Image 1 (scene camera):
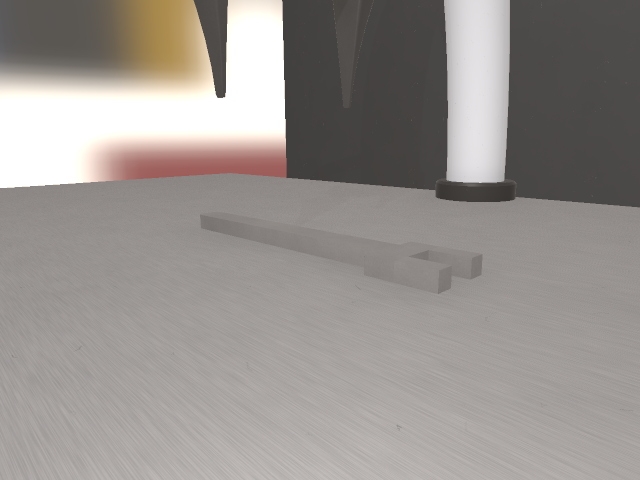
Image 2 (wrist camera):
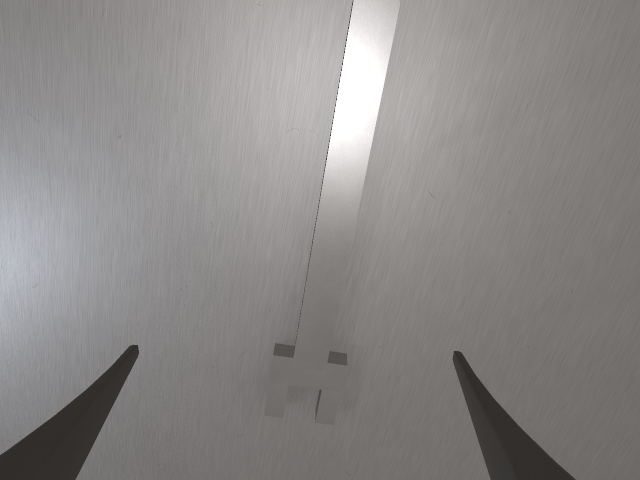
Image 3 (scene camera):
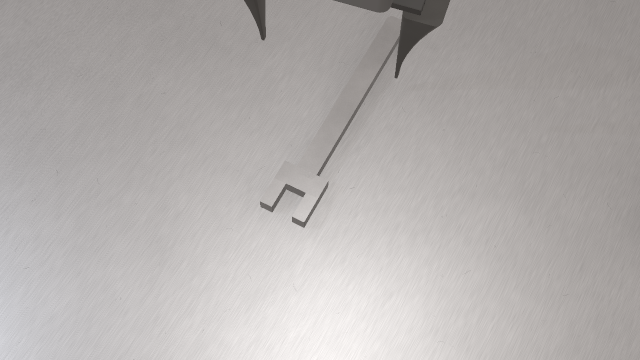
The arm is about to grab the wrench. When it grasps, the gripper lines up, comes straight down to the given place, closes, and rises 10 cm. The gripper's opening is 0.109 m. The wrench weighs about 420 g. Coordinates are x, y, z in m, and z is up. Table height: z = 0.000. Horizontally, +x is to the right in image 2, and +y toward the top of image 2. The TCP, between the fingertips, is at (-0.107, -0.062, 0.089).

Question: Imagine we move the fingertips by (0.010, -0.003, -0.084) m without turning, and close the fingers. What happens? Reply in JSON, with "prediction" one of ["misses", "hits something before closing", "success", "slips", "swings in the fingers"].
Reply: {"prediction": "success"}

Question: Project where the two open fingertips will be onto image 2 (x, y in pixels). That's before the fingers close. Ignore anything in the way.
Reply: (220, 255) and (433, 259)

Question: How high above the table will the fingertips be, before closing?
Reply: 0.005 m

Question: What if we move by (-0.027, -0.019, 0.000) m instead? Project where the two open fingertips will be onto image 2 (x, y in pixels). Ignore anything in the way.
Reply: (71, 392) and (371, 398)

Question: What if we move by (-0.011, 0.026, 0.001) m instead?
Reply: (92, 284) and (427, 291)

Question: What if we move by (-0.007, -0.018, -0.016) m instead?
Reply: (143, 363) and (421, 368)

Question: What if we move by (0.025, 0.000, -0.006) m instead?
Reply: (213, 339) and (518, 345)
